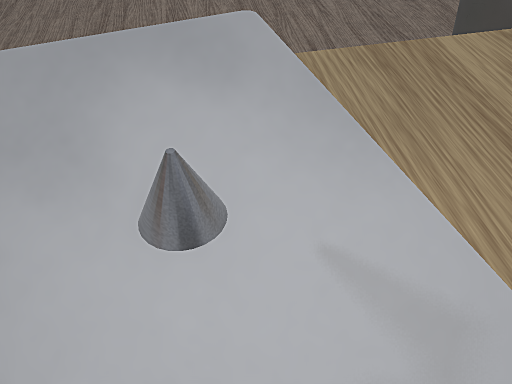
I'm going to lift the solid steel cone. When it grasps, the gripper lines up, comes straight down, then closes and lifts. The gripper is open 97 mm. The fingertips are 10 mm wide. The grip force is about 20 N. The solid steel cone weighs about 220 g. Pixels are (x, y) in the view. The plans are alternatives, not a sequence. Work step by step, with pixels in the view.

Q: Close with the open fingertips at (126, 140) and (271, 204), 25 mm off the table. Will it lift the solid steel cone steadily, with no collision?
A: Way in: clear.
The fingers overlap it by 10 mm from their tips.
They meet a corner or a slope.
That's too steep for friction to hold.
Answer: No.

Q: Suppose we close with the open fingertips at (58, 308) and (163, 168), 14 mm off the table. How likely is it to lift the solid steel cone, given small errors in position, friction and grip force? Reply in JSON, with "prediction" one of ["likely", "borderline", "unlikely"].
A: Way in: clear.
The fingers overlap it by 5 mm from their tips.
They only catch its edge, so the first finger pushes it aside.
Answer: {"prediction": "unlikely"}
